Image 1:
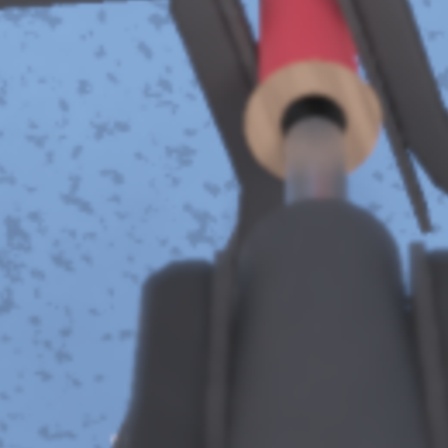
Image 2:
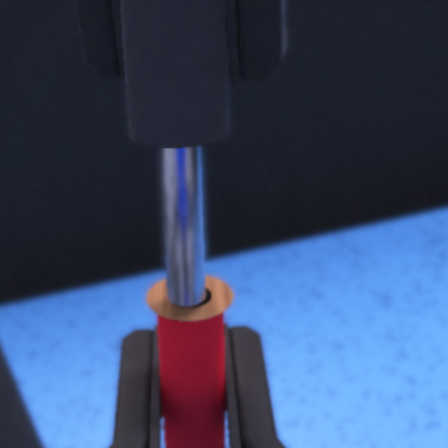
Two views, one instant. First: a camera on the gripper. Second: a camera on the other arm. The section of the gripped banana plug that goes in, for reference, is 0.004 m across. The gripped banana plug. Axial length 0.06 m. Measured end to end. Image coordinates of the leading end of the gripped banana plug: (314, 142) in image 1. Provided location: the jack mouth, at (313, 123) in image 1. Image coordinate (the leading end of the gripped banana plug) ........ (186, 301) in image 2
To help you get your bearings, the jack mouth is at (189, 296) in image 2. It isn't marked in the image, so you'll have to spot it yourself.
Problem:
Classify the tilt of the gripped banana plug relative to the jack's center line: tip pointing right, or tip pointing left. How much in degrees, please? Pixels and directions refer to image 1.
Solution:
1° right
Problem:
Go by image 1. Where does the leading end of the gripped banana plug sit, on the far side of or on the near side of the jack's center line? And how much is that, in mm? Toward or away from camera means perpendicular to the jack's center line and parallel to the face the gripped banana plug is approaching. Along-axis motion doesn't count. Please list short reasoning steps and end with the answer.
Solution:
Image 1: tip at (314, 142), jack at (313, 123)
Image 2: tip at (186, 301), jack at (189, 296)
Let g be the gap along the axis, d the offset away from image 1's camera, and s the offset to the right in image 1
s ≈ 0.0 mm
In image 1 it looks 1.3 mm out along the axis: 0.45 g + 0.89 d = 1.3
In image 2 it looks -0.5 mm out along the axis: 0.85 g - 0.52 d - 0.13 s = -0.5
Solving: g = 0.2 mm, d = 1.3 mm
Final answer: 1.3 mm to the far side
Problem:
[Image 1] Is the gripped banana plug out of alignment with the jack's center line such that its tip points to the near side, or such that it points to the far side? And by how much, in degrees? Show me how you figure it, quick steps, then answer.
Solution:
If it were straight, the gripped banana plug would be seen about 27° from end-on
It's seen about 24° from end-on
Its back end leans 27 - 24 = 3° to the near side, so its tip points to the far side
Final answer: 3° to the far side
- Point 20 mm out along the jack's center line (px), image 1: (327, 284)
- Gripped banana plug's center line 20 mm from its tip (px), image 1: (321, 290)
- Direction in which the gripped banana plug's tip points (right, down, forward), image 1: [-0.01, -0.30, 0.95]
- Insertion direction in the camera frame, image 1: [-0.03, -0.35, 0.94]
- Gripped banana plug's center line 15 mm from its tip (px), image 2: (180, 162)
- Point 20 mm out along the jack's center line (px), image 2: (183, 113)
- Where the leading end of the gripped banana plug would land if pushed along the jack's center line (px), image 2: (186, 303)
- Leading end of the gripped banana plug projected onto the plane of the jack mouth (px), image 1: (314, 140)
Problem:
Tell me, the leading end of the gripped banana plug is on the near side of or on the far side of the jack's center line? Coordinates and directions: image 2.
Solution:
Near side
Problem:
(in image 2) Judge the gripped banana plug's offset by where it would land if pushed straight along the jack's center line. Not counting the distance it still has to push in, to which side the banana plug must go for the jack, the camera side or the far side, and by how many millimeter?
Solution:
To the far side, 1.3 mm.
